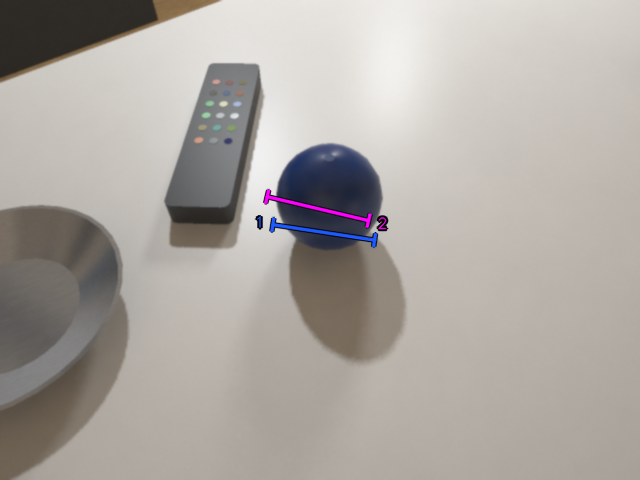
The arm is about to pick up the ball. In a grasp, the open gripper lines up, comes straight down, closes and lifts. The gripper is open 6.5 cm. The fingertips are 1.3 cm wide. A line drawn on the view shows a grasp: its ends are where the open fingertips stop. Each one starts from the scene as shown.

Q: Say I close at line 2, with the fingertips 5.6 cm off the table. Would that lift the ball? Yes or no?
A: No

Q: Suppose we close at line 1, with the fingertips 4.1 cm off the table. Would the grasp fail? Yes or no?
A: Yes
